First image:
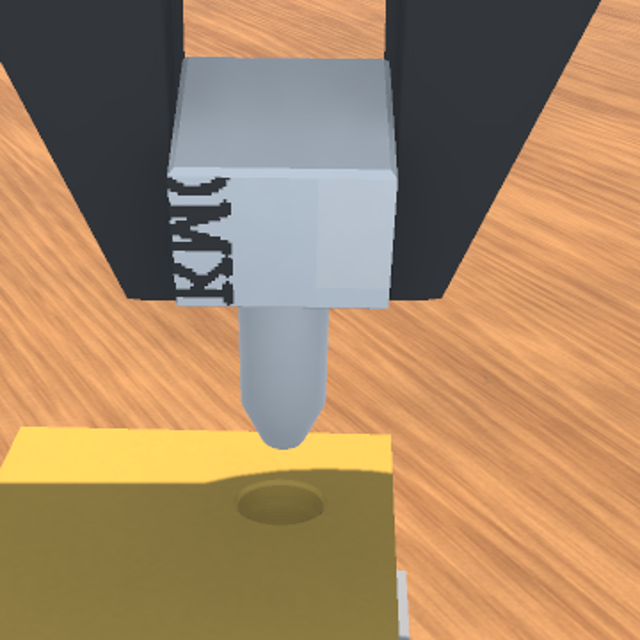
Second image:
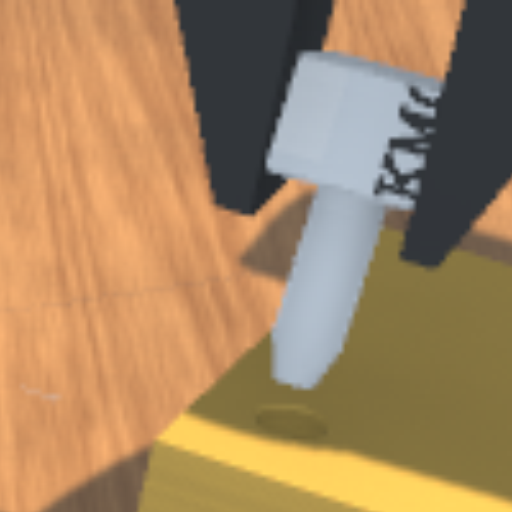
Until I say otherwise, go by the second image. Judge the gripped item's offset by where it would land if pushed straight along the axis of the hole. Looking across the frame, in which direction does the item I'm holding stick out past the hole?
To the left.

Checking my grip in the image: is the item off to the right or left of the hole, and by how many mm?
Left, 0.9 mm

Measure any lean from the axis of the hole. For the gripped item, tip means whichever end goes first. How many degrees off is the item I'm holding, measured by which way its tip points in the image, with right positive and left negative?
-3.5°

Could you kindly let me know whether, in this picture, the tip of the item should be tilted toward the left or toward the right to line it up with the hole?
The tip should be tilted toward the right.

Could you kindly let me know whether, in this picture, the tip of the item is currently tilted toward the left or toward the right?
The tip is tilted toward the left.

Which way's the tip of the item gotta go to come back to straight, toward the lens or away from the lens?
Away

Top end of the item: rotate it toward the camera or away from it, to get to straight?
Toward

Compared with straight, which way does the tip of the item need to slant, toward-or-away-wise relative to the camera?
Away from the camera

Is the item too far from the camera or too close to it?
Too close to the camera, by 2.8 mm.

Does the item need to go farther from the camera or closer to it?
Farther from the camera, by 2.8 mm.

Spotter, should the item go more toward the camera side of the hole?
No
